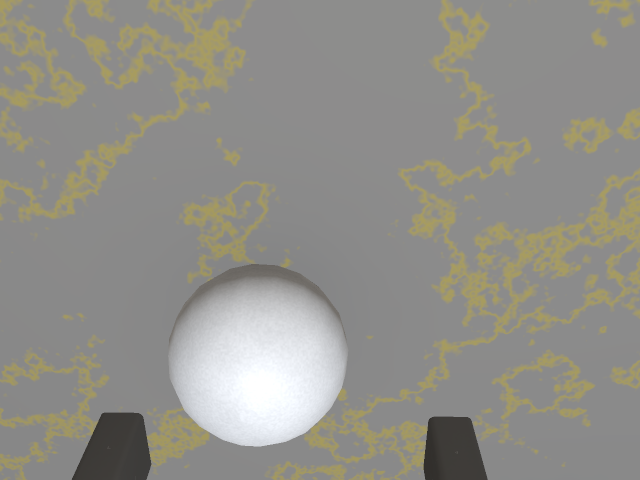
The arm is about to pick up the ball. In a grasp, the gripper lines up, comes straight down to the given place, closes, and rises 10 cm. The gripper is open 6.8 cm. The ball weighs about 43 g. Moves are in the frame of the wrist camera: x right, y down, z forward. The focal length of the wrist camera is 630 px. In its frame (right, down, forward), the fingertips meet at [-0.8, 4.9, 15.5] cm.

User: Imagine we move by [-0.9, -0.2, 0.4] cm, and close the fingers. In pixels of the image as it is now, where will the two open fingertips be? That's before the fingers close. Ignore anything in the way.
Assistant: [115, 426] and [385, 429]

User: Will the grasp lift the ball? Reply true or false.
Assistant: false

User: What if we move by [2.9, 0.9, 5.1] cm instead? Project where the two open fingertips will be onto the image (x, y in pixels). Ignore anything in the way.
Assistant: [278, 415] and [487, 418]
